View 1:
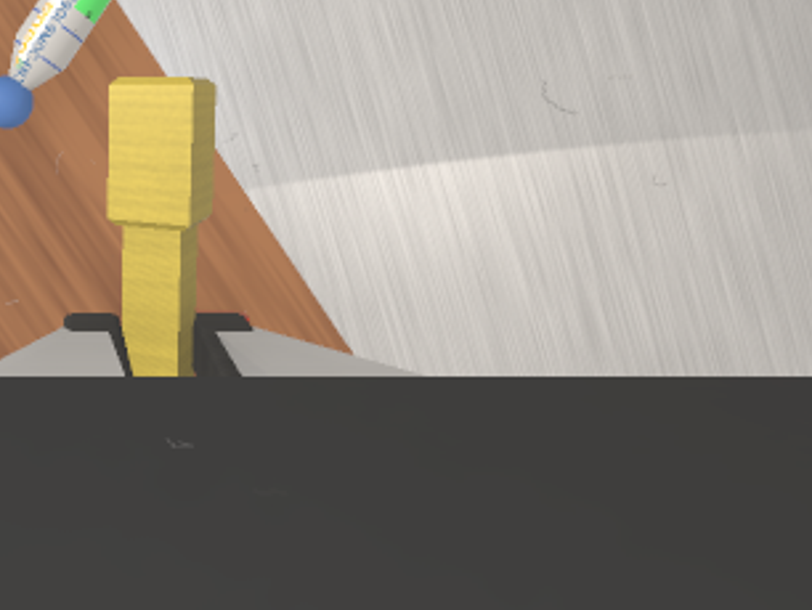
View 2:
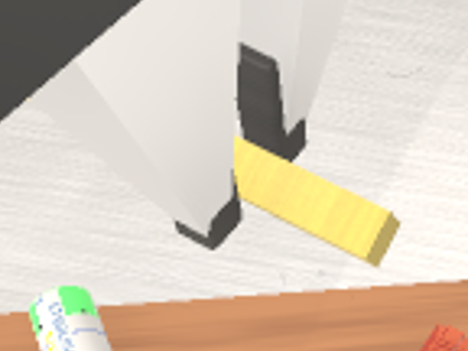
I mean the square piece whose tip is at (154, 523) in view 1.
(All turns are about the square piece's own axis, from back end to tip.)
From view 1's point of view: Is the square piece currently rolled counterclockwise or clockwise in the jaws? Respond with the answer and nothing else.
clockwise
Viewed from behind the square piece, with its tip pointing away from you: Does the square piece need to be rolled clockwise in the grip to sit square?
no
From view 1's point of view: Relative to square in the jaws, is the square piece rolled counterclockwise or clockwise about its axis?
clockwise
